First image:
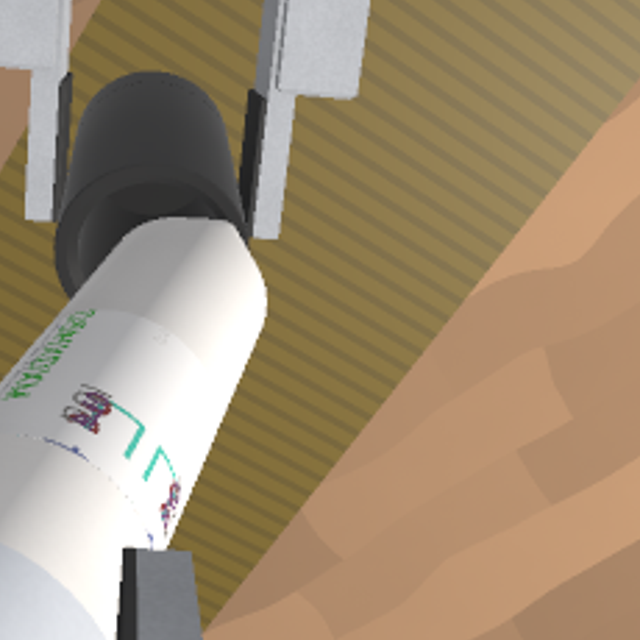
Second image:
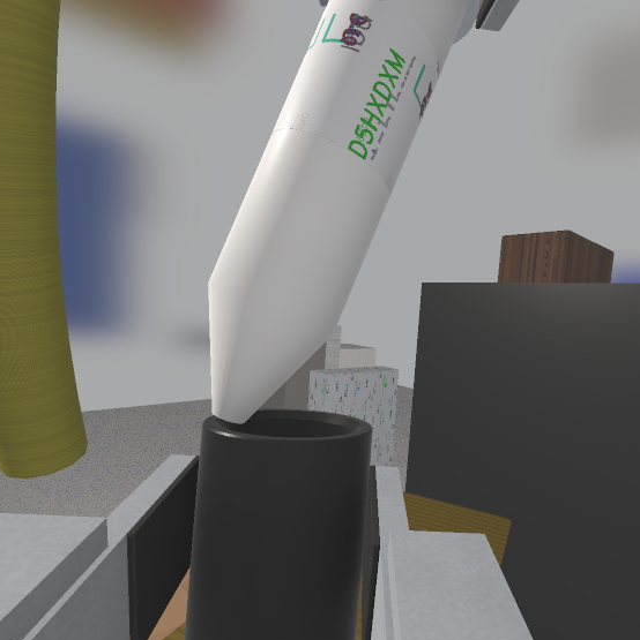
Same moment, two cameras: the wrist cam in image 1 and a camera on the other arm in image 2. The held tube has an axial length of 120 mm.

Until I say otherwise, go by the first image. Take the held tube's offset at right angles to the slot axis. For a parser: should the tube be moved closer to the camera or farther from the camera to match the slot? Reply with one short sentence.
It should be moved farther from the camera.
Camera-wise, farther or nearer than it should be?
Nearer
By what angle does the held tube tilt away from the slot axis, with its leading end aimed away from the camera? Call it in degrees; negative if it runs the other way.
2
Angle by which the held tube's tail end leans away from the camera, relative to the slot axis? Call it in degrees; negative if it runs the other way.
-2
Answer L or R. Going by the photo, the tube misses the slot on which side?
R
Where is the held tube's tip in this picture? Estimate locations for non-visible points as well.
(220, 236)
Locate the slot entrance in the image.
(152, 256)
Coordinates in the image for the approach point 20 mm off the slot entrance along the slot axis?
(152, 305)
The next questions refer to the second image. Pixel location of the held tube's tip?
(228, 417)
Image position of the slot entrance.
(291, 421)
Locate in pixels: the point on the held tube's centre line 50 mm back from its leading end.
(315, 209)
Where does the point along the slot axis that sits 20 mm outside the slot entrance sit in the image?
(298, 337)
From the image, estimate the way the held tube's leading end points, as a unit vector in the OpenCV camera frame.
[-0.37, 0.93, -0.04]
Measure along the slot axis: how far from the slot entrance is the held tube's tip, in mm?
1 mm
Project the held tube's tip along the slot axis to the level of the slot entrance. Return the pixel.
(228, 422)
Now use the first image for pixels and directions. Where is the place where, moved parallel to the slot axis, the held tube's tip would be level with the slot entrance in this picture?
(220, 234)
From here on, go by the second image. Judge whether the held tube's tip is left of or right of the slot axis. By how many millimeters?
Left, 14 mm
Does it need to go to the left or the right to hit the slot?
right
